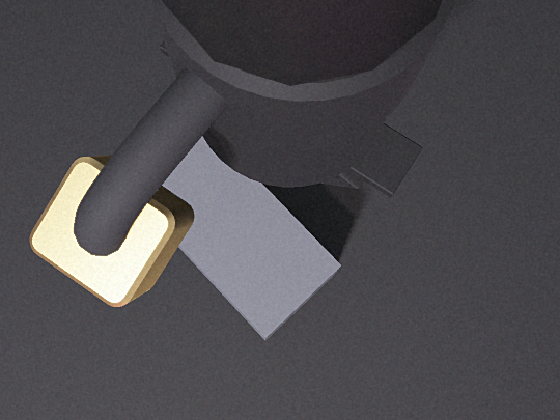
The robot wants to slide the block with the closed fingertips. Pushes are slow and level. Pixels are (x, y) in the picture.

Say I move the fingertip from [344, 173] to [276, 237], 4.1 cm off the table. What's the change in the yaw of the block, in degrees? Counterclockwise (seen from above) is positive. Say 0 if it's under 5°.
-18
